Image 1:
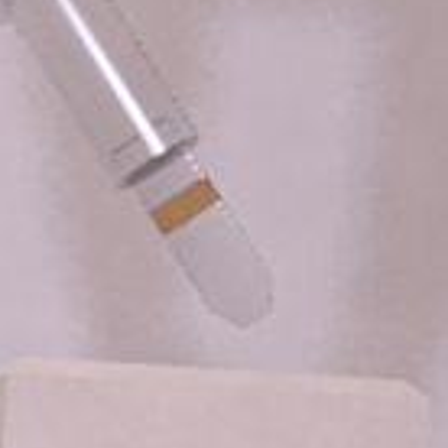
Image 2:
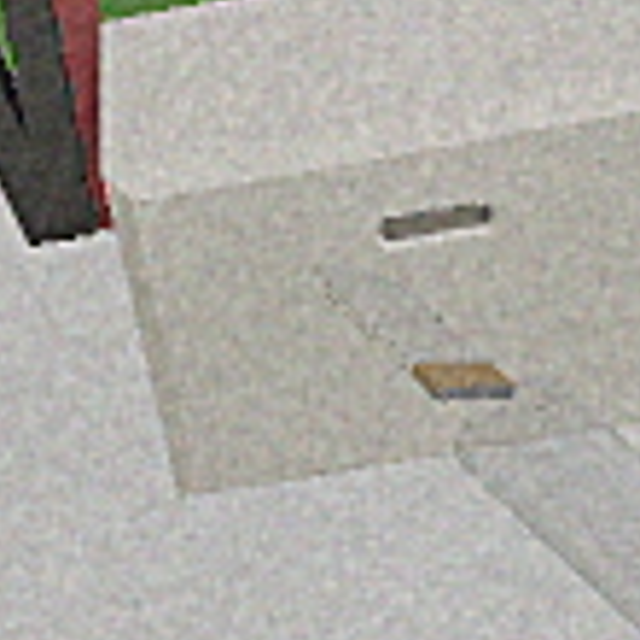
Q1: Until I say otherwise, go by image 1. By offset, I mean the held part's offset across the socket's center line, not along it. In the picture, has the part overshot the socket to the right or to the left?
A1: It has overshot to the right.
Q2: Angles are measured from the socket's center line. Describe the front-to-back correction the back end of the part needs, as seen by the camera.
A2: Leaning toward the camera
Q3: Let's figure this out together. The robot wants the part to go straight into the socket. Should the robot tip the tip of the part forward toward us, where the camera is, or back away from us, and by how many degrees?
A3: Back away from us, 2 degrees.
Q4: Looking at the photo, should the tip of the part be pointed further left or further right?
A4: It should be pointed further left.
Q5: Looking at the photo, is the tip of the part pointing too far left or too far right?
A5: It's pointing too far right.
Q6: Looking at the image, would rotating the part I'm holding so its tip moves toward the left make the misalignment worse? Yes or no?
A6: No
